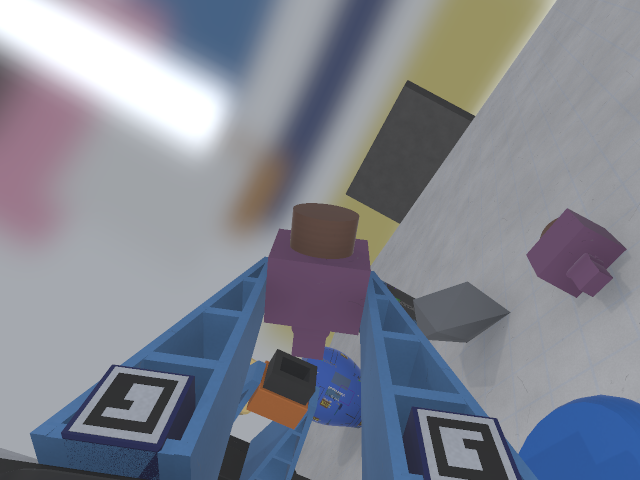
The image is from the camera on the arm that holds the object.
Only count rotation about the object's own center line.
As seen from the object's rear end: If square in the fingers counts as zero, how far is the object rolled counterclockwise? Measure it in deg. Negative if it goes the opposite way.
0
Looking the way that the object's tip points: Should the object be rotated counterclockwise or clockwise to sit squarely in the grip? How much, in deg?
0 deg
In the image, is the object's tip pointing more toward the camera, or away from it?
Away
